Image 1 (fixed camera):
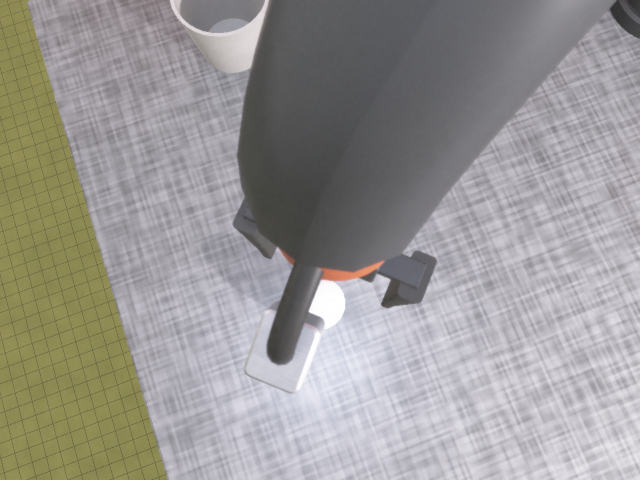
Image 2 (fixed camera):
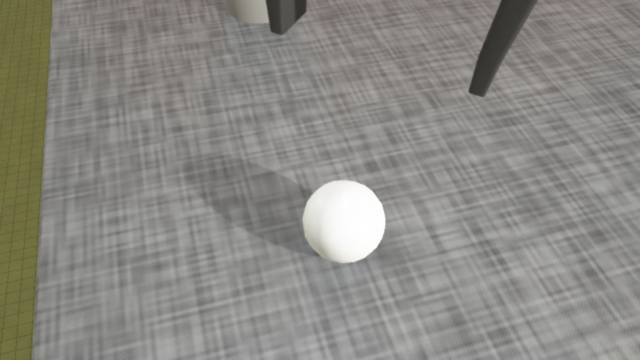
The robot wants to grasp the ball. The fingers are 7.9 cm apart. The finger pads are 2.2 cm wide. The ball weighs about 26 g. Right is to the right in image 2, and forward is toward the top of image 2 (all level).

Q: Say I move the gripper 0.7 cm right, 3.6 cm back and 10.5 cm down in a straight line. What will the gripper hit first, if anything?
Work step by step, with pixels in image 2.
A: Path of the gripper's tip: [380, 48] to [378, 267]
Height above the table: 12.4 cm to 1.9 cm
After 9.4 cm, a finger hits the ball at [315, 195].
Answer: The ball
